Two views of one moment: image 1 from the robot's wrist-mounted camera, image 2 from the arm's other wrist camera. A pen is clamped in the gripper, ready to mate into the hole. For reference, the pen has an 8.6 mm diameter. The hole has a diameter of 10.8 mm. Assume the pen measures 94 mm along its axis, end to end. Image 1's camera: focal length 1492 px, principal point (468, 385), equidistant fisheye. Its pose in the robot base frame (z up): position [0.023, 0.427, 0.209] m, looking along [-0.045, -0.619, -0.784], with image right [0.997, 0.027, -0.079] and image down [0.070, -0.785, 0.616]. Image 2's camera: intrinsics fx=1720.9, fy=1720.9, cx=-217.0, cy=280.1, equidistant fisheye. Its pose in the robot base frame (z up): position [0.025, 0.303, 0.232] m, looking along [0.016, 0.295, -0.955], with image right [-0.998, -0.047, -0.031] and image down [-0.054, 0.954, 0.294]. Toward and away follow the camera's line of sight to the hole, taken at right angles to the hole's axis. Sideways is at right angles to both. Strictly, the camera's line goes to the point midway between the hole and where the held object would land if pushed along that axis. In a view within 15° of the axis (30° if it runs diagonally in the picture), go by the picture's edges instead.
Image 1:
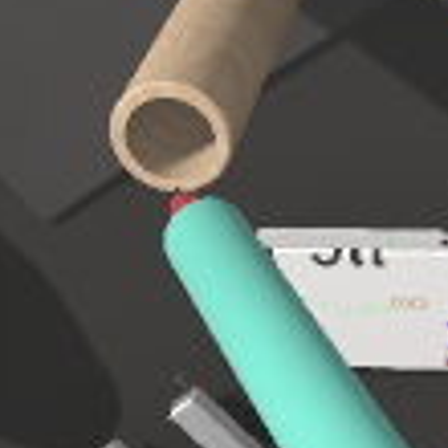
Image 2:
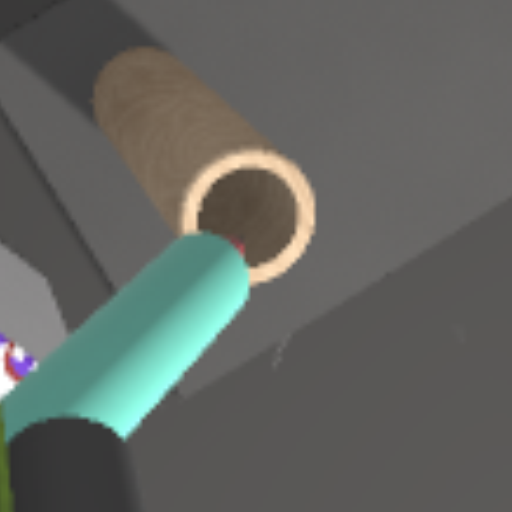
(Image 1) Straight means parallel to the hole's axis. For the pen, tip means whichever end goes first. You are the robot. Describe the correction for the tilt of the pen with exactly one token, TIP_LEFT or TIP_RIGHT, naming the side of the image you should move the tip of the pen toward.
TIP_RIGHT

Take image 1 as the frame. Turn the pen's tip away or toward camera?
toward

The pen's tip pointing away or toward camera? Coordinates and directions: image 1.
away
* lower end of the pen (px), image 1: (176, 191)
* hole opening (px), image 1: (169, 139)
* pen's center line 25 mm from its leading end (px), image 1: (244, 297)
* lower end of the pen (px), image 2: (240, 240)
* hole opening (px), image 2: (248, 217)
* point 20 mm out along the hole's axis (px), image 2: (297, 274)
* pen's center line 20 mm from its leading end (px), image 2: (174, 308)
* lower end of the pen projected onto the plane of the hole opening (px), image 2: (217, 212)
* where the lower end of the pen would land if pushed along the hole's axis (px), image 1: (198, 143)
